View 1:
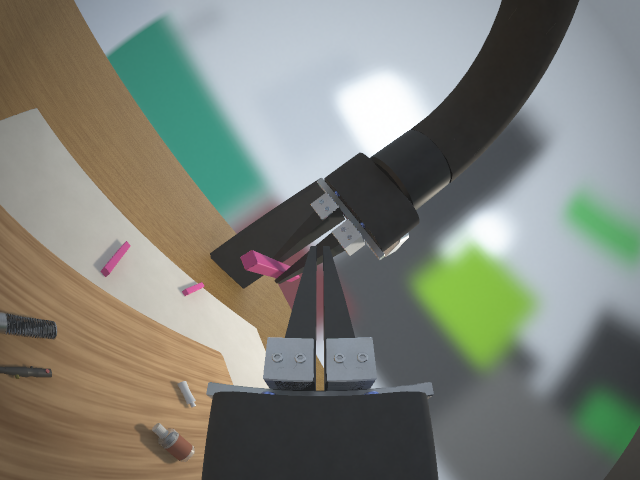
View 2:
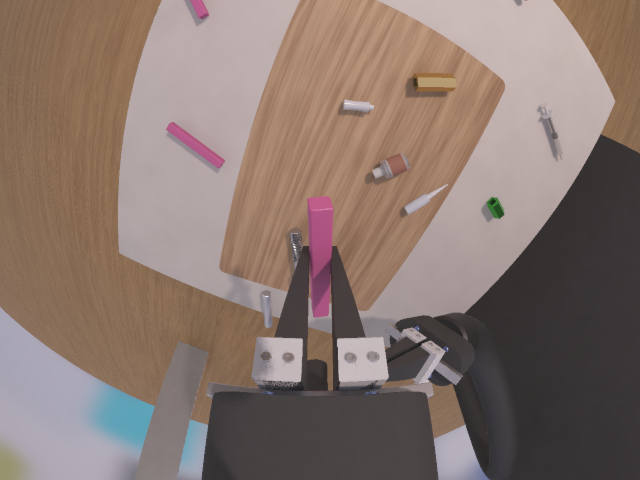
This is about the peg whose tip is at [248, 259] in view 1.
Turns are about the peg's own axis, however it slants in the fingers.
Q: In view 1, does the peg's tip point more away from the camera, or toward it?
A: toward
